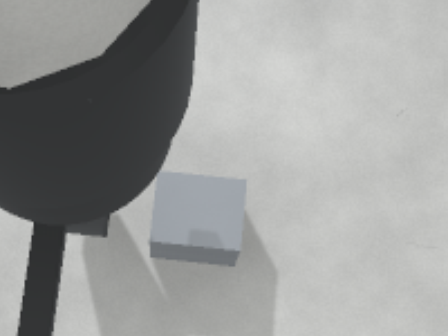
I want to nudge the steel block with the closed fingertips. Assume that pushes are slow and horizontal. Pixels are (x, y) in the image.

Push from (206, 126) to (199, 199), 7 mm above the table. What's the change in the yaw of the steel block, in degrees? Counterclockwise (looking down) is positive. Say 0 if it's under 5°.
0

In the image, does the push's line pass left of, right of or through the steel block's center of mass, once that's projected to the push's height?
Through it

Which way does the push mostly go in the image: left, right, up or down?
down
